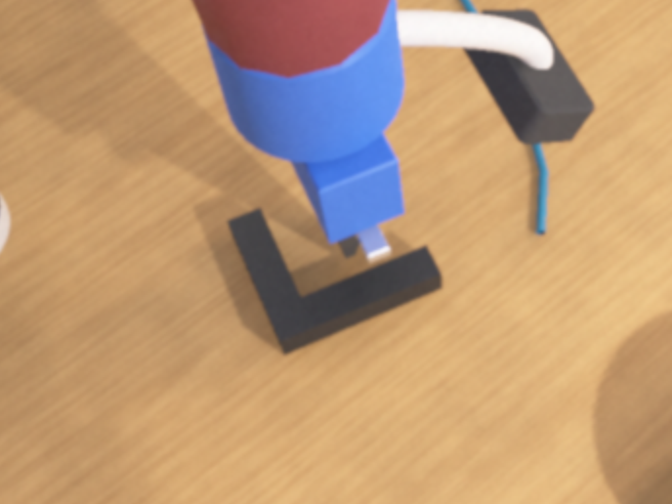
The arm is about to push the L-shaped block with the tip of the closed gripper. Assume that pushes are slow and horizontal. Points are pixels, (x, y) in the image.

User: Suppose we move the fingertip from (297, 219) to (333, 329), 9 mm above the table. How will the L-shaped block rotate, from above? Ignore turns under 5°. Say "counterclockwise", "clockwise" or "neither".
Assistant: neither
